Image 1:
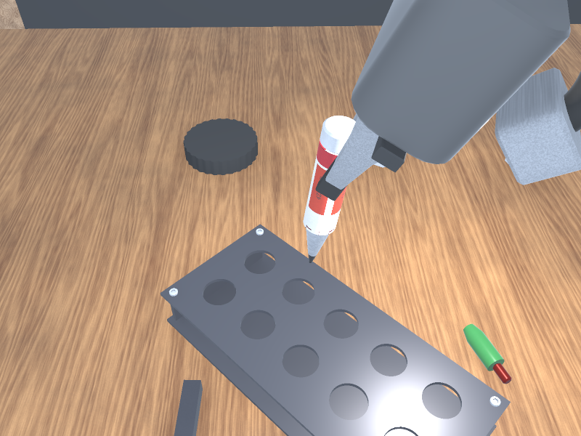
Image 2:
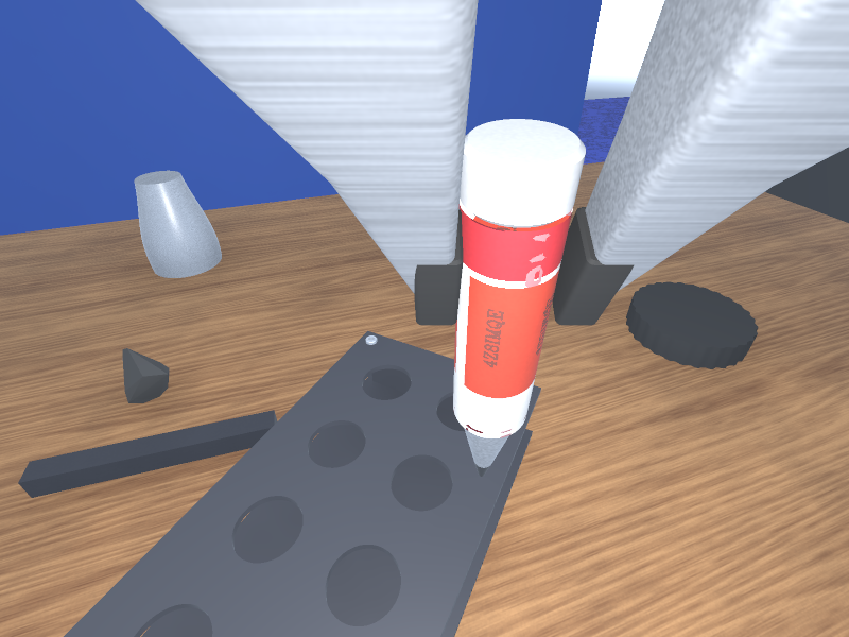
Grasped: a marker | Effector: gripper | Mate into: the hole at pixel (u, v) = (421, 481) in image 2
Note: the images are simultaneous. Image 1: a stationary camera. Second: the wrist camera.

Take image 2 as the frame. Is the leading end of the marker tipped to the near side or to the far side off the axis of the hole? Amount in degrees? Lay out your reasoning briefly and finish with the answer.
Leading end at x=481, y=473
50 mm back along its center line: x=494, y=364
If it were straight, that would be at x=495, y=344
The difference has a component of 18.3 px to the near side
At about 2.91 px/mm, that's 18.3 / 2.91 = 6.3 mm
Its top leans asin(6.3 / 50) = 7° that way, so its leading end points to the far side
Answer: 7 degrees to the far side

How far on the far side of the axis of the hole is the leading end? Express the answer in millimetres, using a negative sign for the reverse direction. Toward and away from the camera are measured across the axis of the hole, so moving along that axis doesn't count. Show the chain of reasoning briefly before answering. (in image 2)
Image 2: leading end at x=481, y=473, hole at x=421, y=481
Image 1: leading end at x=310, y=262, hole at x=298, y=291
Let g be the gap along the axis, d the offset away from image 2's camera, and s the offset to the right in image 2
s ≈ 18.0 mm
In image 2 it looks 1.6 mm out along the axis: 0.55 g + 0.83 d - 0.09 s = 1.6
In image 1 it looks 6.6 mm across the axis (right is positive): -0.94 d + 0.34 s = 6.6
Solving: g = 6.6 mm, d = -0.5 mm
Answer: -0.5

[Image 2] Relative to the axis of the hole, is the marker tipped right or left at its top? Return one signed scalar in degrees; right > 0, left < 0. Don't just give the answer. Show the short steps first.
Leading end at x=481, y=473
50 mm back along its center line: x=494, y=364
If it were straight, that would be at x=495, y=344
The difference has a component of 1.3 px left
At about 4.42 px/mm, that's 1.3 / 4.42 = 0.3 mm
Its top leans asin(0.3 / 50) = 0° that way
Answer: 0

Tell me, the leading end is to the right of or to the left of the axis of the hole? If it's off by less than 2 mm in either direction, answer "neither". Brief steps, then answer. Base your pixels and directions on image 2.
Leading end at x=481, y=473, hole at x=421, y=481
Gap along the axis ≈ 6.7 mm
Pushed straight in, it lands at x=479, y=486
Its miss has a component of 58.4 px right
Scale that way ≈ 3.24 px/mm
Offset = 58.4 / 3.24 = 18.0 mm
Answer: right
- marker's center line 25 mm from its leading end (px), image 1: x=316, y=234
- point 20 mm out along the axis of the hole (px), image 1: x=299, y=268
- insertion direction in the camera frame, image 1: [-0.01, 0.72, 0.69]
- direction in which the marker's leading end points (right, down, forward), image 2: [0.02, 0.74, 0.67]
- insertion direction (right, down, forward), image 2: [0.00, 0.82, 0.57]
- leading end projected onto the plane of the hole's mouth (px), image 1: x=310, y=269
